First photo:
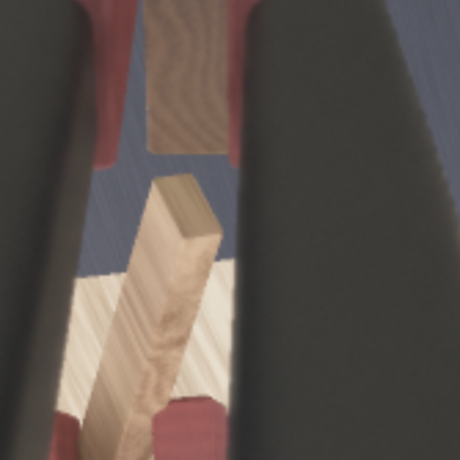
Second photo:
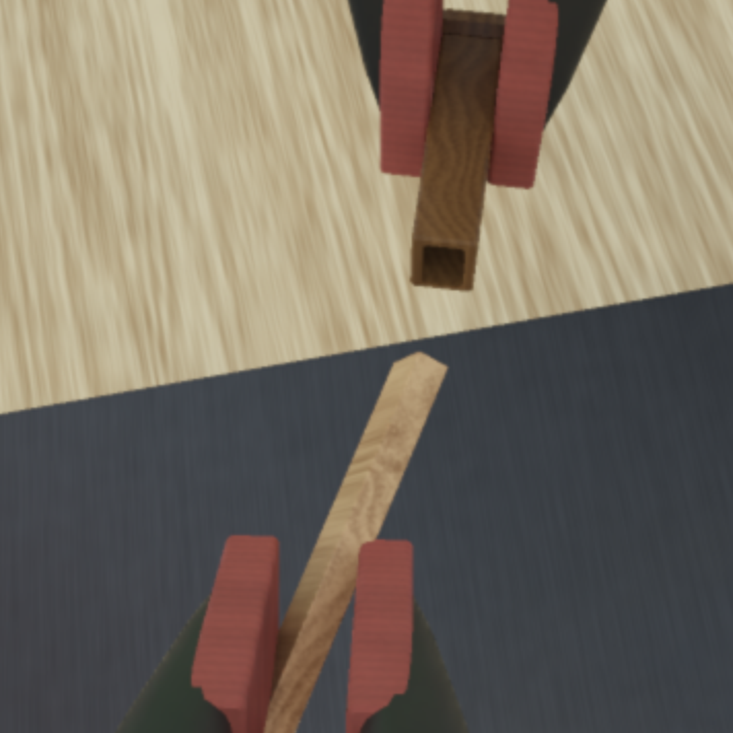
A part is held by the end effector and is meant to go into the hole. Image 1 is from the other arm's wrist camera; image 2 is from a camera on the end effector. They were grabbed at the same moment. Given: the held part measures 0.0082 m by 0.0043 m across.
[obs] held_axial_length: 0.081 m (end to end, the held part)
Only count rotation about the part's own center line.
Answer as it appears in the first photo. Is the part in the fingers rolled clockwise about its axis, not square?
no

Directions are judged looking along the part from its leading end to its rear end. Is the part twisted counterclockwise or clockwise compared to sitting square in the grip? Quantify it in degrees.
counterclockwise, 25 degrees

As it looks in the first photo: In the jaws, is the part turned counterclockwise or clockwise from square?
counterclockwise
